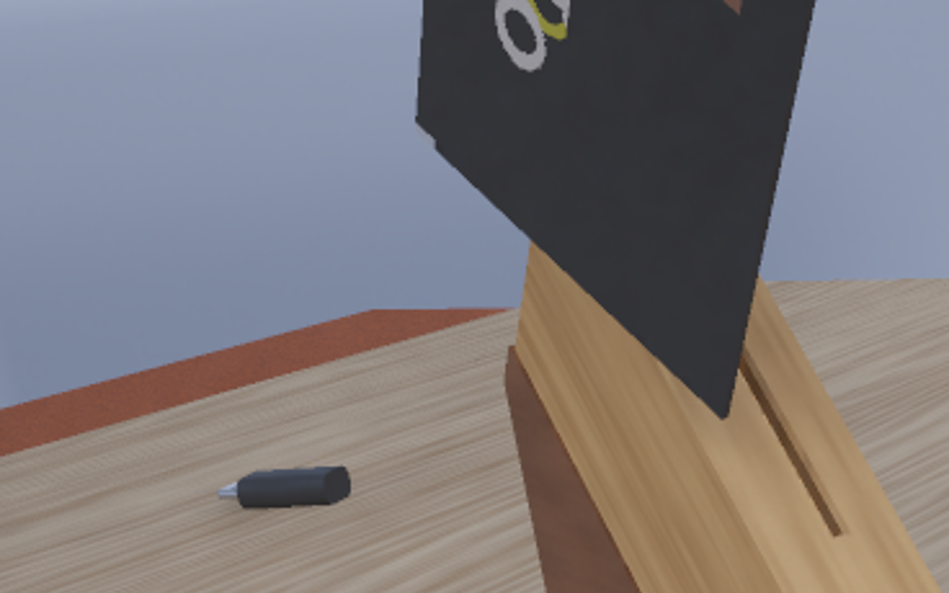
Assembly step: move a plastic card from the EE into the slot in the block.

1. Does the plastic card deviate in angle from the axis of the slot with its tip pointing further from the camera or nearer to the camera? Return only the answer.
Nearer

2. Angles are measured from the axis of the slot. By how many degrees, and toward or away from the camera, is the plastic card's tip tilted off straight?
6.8 degrees, toward the camera.

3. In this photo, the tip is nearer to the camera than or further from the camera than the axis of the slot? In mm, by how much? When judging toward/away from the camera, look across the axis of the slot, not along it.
Nearer, 1.3 mm

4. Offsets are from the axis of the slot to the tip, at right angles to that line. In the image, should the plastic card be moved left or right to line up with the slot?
Right

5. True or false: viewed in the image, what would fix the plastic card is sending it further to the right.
True

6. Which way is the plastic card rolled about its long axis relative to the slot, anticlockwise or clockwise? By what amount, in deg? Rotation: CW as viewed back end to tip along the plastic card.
Anticlockwise, 14.6 deg

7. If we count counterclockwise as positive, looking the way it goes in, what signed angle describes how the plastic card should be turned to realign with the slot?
-14.6°

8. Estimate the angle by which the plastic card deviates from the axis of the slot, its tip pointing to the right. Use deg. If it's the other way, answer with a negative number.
1.7

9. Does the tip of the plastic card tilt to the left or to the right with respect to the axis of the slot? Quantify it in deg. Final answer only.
Right, 1.7 deg

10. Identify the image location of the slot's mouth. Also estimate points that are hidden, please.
[738, 352]

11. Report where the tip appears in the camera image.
[567, 271]

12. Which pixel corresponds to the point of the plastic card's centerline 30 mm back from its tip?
[597, 44]

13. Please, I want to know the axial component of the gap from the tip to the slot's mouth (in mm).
7.5 mm

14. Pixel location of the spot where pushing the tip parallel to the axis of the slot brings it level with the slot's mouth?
[559, 316]

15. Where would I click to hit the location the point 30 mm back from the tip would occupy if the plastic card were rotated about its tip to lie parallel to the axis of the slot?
[600, 68]

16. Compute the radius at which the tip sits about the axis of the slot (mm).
20.4 mm
